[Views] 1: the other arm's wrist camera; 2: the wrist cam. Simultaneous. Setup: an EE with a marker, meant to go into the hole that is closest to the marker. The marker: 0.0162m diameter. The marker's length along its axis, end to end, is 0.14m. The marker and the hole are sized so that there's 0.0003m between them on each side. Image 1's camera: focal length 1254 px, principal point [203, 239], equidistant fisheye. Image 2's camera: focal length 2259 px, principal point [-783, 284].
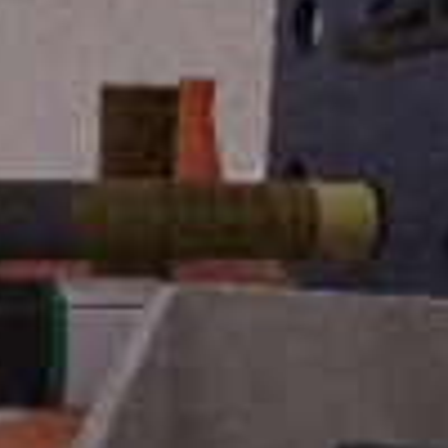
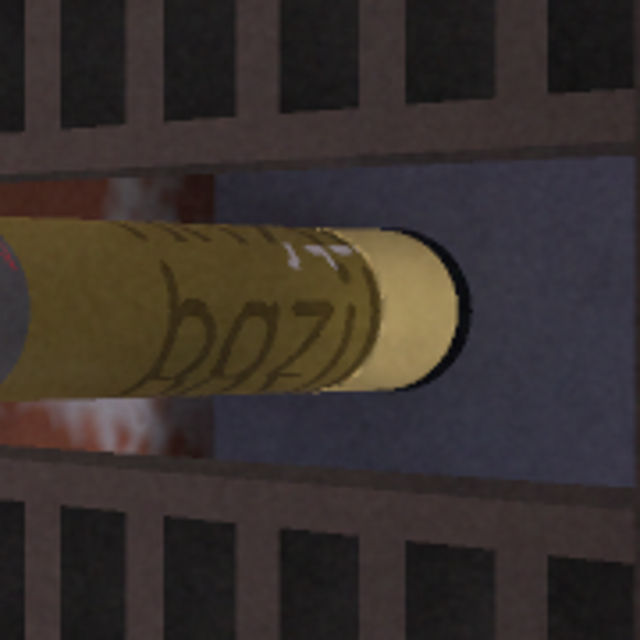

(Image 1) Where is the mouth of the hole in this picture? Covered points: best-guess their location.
[369, 221]

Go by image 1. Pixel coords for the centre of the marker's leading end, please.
[364, 221]

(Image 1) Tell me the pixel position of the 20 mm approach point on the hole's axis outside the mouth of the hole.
[282, 221]

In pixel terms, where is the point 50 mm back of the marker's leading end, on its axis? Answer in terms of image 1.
[138, 220]

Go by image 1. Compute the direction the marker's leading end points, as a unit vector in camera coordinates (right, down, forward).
[0.95, 0.00, 0.32]

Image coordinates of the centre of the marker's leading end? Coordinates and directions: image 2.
[382, 310]

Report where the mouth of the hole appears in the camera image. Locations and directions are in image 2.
[389, 309]

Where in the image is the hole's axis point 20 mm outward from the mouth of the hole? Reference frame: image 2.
[272, 311]

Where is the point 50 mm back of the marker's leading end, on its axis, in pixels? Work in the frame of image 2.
[66, 309]

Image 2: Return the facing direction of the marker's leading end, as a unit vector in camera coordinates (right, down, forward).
[0.84, 0.01, 0.54]

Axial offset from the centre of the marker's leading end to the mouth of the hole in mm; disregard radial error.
1.1 mm

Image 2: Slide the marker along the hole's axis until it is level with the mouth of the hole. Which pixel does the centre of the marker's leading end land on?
[389, 310]

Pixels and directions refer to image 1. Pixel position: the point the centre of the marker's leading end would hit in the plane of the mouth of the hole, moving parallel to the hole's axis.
[369, 221]

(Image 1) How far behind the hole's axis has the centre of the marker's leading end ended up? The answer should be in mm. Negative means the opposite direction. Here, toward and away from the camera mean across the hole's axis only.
0.0
